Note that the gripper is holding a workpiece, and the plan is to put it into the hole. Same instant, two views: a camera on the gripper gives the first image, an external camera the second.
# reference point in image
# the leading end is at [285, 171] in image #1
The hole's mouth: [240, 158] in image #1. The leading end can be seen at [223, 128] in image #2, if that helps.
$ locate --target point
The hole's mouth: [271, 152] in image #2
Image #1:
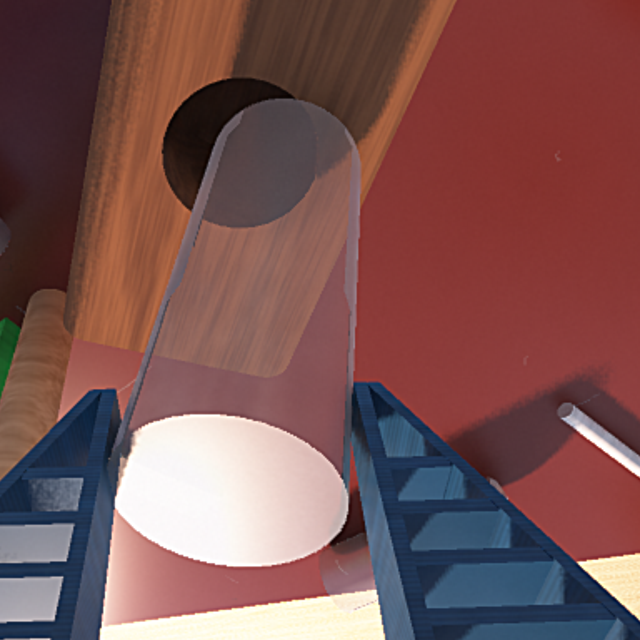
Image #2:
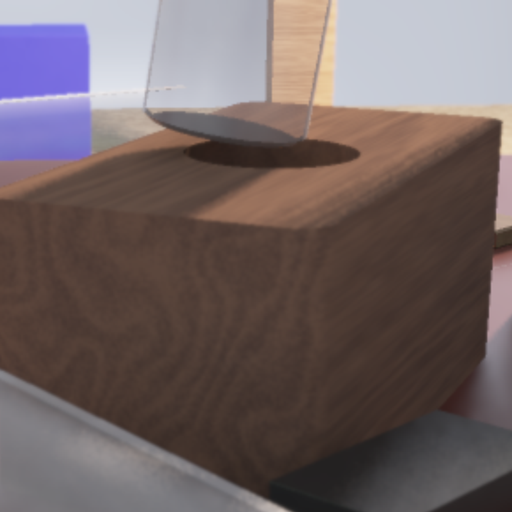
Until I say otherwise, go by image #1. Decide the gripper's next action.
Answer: Tilt the workpiece's back end 9 deg right, pivoting on its leading end. Move the workpiece 7 mm left and 2 mm towards the camera. Then guide it straight in.
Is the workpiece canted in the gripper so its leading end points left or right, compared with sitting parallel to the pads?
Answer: Right
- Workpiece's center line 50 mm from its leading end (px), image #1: [248, 374]
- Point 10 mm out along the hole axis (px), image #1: [242, 188]
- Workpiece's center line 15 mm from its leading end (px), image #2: [240, 28]
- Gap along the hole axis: 3 mm
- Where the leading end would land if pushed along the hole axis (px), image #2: [223, 149]
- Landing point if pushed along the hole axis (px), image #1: [284, 162]
